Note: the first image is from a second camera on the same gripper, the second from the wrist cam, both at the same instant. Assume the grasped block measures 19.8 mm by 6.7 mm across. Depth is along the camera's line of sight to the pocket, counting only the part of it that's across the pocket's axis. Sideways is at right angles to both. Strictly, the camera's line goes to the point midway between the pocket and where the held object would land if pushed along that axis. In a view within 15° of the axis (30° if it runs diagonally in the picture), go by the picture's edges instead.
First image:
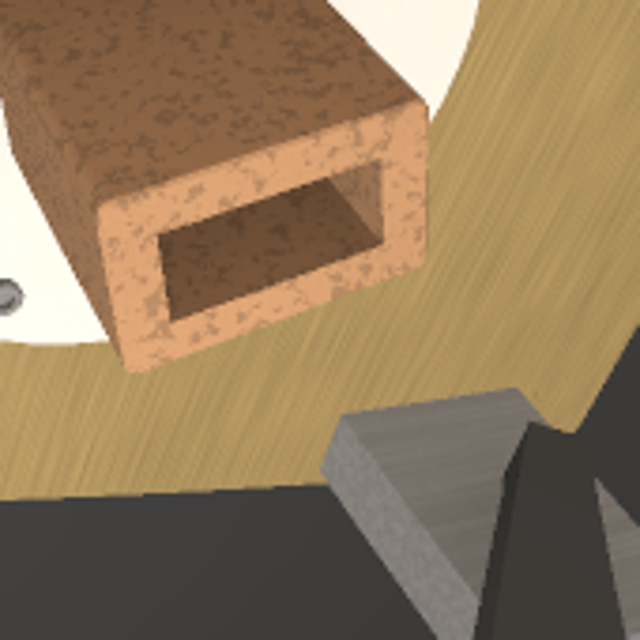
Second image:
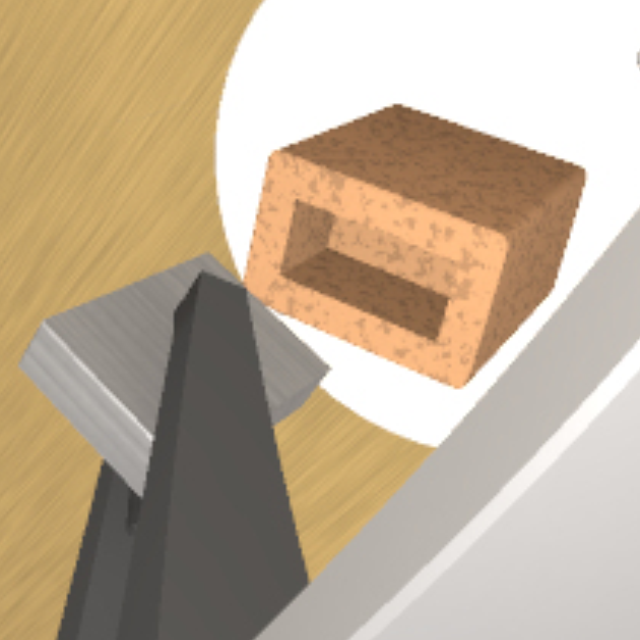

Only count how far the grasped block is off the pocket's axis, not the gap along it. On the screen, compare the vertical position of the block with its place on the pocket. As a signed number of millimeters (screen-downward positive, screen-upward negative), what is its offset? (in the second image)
-1.2 mm

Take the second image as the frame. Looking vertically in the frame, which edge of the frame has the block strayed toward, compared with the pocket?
The top edge

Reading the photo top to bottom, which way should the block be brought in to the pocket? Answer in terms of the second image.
Toward the bottom

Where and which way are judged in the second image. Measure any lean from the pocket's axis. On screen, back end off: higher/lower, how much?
Higher, 2°

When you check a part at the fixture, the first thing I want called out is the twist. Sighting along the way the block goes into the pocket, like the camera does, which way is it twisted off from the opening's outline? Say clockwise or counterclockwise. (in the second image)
clockwise

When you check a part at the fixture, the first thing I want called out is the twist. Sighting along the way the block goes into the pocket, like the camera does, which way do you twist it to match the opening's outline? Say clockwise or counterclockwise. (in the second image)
counterclockwise

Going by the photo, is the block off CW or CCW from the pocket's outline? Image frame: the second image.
It's off 21° CW.
